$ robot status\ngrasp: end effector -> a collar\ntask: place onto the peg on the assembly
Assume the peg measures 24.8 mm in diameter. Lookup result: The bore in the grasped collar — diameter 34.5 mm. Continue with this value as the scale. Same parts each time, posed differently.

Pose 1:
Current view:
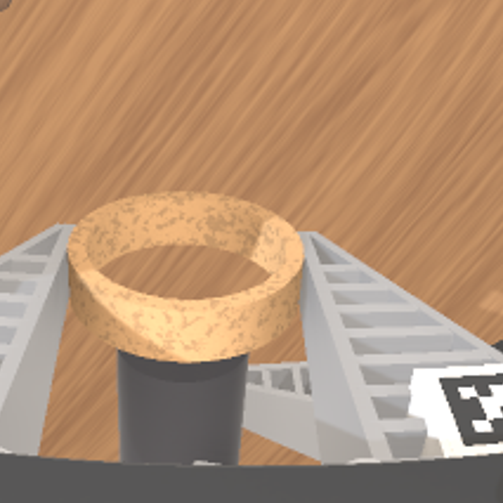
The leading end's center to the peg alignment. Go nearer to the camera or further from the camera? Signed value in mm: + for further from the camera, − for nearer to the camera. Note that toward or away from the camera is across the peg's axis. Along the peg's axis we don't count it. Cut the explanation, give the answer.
0.0
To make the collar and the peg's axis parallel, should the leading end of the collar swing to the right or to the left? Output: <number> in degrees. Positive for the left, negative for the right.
0
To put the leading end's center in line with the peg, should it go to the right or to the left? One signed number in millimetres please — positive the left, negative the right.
0.0
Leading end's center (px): (184, 292)

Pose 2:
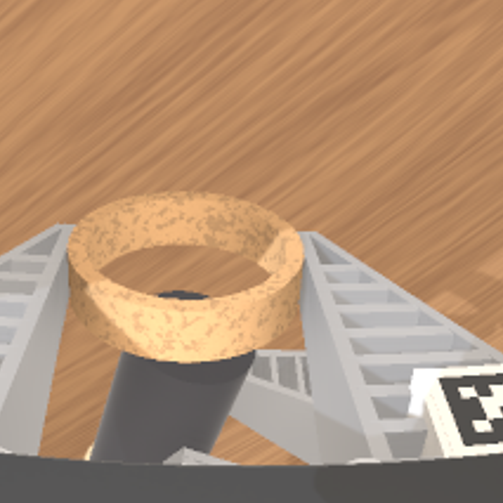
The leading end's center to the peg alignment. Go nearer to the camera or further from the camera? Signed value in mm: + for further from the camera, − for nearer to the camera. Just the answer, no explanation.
2.8
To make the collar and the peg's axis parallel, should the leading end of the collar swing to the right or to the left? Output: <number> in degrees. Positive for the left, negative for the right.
14
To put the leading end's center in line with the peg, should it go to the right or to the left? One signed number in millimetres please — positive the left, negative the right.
-4.3
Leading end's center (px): (184, 292)

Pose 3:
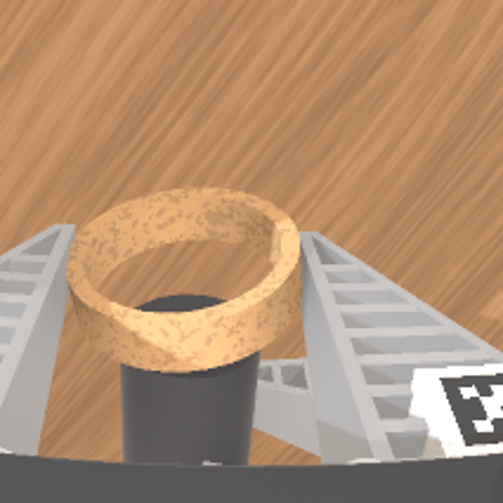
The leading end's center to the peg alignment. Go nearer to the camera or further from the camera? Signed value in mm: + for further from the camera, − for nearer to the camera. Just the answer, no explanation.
-7.1
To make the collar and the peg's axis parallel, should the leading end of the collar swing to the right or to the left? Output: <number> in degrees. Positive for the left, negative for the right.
8
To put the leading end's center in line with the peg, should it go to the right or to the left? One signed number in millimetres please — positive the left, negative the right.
-0.6
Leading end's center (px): (188, 294)

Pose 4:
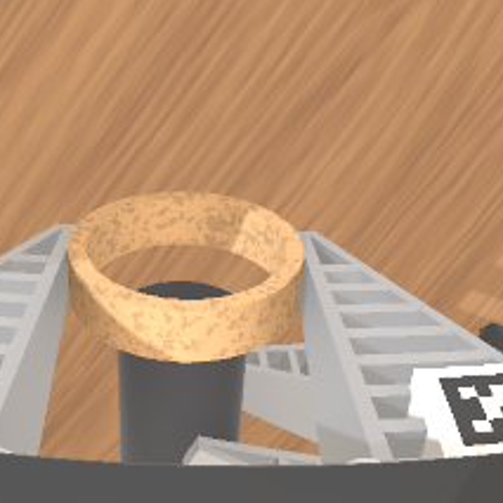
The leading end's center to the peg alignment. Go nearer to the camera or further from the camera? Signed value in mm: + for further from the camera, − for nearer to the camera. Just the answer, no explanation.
3.3
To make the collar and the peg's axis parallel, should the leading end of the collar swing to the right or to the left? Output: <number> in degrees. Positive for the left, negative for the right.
0
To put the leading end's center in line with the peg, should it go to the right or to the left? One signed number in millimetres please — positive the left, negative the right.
0.2
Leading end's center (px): (184, 292)

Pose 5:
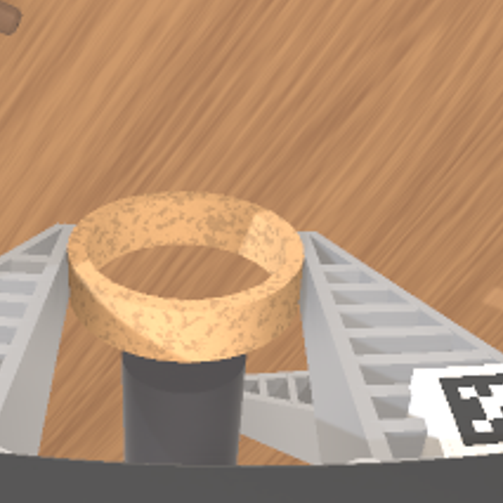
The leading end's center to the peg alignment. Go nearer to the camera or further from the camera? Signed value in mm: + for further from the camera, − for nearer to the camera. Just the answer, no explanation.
6.8
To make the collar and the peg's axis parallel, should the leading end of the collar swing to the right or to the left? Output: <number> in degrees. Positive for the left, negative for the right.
0
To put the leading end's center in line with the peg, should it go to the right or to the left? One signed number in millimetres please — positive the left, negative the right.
-0.3
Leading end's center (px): (184, 292)

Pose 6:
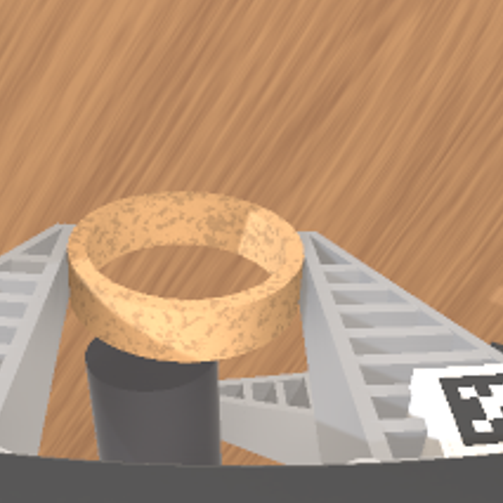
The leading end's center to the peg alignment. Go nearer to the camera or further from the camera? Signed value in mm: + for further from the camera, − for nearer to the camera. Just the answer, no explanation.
0.7
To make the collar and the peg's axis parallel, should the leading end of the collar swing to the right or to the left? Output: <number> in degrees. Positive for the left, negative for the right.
-4
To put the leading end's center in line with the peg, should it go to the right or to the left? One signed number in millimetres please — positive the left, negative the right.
6.8
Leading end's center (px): (184, 292)

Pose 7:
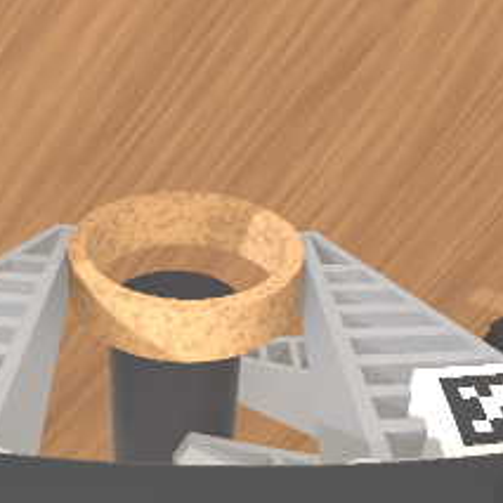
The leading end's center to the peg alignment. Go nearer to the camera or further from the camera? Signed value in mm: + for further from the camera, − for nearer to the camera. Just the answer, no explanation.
-0.3
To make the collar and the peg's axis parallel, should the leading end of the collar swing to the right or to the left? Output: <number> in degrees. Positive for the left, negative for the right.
0
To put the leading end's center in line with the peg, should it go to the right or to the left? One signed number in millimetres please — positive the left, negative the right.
1.4
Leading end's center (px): (184, 292)
